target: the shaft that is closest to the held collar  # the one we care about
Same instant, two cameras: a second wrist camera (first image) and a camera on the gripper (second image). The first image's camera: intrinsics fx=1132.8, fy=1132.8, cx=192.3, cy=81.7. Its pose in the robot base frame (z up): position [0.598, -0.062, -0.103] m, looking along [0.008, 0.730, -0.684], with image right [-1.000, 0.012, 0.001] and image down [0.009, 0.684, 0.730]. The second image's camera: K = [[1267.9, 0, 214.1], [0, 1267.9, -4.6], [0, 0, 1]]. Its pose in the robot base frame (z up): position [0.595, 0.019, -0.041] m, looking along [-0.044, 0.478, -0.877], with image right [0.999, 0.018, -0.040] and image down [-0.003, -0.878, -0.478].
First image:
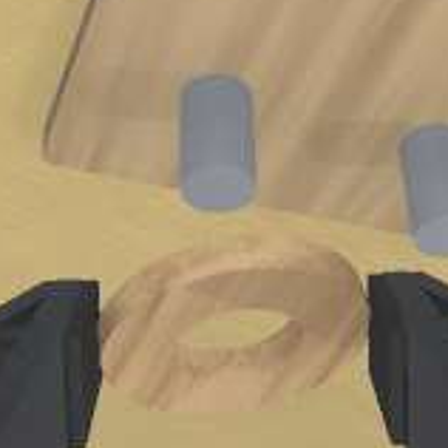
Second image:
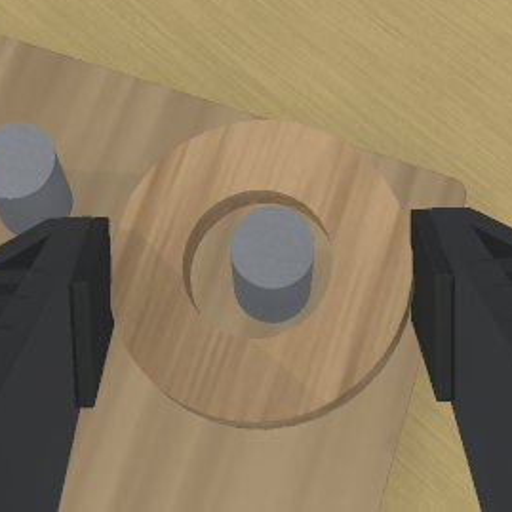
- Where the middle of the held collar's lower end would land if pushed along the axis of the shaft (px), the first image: [226, 136]
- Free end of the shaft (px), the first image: [218, 189]
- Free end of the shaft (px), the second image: [272, 246]
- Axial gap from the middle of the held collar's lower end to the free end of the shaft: 29 mm
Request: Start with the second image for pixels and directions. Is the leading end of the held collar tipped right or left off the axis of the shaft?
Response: Right
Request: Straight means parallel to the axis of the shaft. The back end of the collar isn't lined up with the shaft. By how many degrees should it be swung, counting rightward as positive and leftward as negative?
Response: +8°
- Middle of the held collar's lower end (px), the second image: [263, 274]
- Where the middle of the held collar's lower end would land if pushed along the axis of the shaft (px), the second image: [264, 337]
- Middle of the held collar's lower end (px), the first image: [231, 314]
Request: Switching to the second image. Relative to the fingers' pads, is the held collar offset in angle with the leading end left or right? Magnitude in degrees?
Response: Right, 8°
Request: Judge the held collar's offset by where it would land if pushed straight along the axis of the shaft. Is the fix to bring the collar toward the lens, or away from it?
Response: Away from the lens, 12 mm.
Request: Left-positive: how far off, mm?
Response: 1 mm
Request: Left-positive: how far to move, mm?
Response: -1 mm
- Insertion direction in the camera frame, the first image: [0.00, -0.73, 0.68]
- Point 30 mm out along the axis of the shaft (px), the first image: [222, 374]
